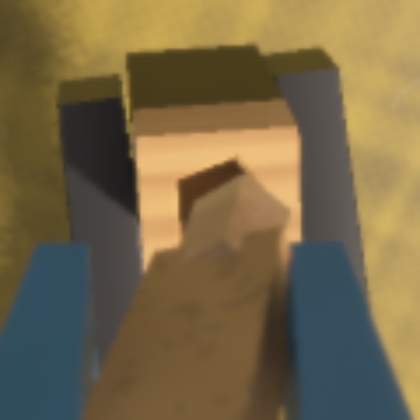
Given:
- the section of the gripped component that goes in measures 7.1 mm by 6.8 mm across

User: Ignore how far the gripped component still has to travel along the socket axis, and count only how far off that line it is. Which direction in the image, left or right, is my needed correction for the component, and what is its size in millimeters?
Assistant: Left, 1.5 mm
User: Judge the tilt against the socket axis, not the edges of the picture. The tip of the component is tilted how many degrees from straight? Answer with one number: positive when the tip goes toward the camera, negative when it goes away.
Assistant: +4°
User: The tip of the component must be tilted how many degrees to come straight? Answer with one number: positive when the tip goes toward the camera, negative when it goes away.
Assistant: -4°
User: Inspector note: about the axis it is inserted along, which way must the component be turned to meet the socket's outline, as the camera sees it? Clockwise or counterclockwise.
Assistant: clockwise
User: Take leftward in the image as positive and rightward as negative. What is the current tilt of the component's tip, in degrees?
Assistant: -14°
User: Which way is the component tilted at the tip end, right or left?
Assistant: Right
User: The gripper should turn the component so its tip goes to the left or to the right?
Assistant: So the tip goes to the left.
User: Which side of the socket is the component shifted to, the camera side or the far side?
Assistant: The camera side, 4.3 mm.
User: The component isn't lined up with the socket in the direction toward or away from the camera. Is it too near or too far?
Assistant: Too near
